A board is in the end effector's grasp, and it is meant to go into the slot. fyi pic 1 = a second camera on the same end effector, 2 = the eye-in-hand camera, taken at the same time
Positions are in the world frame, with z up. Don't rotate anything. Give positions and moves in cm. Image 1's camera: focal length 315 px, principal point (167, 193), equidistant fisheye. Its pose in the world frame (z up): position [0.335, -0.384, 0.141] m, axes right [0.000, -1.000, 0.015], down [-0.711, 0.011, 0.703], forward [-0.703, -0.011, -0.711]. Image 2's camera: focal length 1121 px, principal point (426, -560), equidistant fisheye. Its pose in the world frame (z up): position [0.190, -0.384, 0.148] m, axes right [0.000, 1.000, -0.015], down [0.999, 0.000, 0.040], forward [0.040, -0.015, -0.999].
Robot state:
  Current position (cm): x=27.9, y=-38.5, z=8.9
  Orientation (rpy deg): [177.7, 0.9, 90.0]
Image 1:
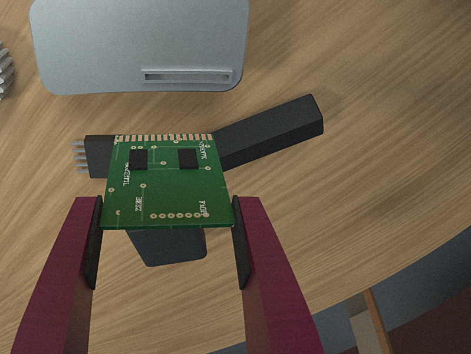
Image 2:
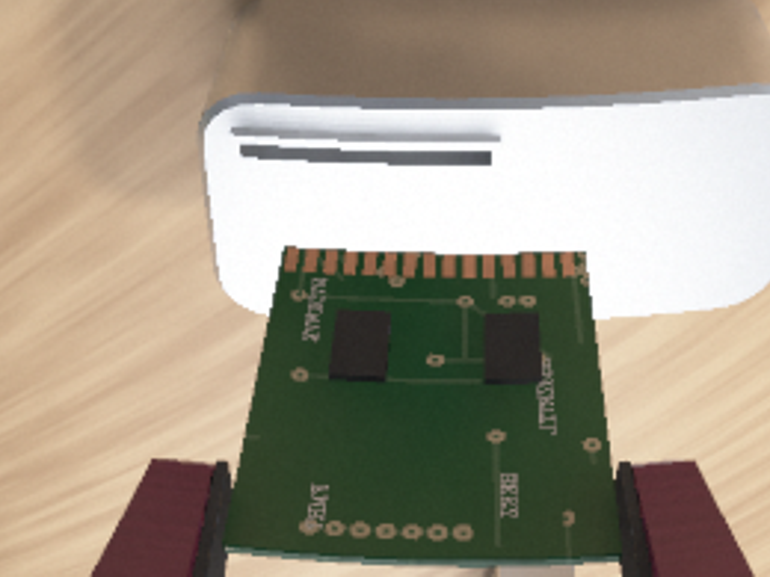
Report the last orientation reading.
[177.7, 0.9, 90.0]
